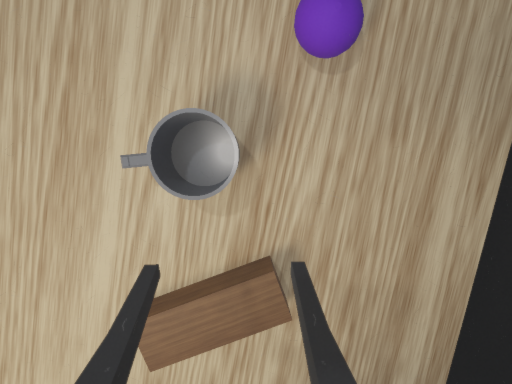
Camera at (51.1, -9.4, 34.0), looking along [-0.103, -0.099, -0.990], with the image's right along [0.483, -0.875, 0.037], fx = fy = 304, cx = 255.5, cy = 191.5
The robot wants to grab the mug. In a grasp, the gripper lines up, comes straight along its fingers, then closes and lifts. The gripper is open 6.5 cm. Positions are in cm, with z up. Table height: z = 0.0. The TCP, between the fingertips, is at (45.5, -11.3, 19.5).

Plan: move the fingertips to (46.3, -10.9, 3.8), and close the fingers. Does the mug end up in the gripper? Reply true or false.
false

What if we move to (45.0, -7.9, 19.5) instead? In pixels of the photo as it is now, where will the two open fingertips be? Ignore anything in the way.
(90, 247) and (225, 245)

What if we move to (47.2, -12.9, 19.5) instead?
(203, 254) and (334, 251)

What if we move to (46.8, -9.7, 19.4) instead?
(142, 231) and (274, 229)

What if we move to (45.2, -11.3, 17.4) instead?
(167, 258) and (282, 256)

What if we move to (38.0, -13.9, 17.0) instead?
(154, 376) and (260, 372)

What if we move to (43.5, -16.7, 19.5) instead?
(236, 348) and (360, 344)

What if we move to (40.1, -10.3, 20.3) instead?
(84, 361) and (220, 357)

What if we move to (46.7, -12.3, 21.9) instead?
(177, 278) and (333, 274)
